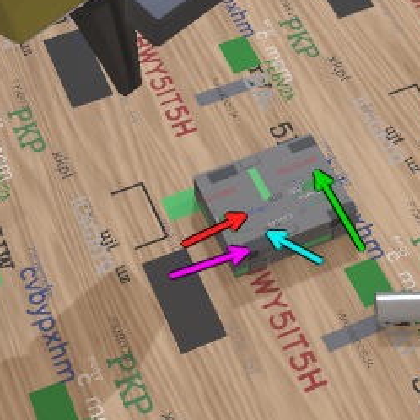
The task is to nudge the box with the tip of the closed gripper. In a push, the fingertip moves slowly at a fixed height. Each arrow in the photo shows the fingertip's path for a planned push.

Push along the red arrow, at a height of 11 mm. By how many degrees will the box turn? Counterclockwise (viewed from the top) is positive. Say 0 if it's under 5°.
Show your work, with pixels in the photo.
The push goes from (184, 243) to (243, 216).
In the photo, it goes mostly right.
The center of mass is at (274, 203).
The push's line passes through the center of mass.
Pushing right, through the center of mass, slides it with almost no turn.
Answer: 0
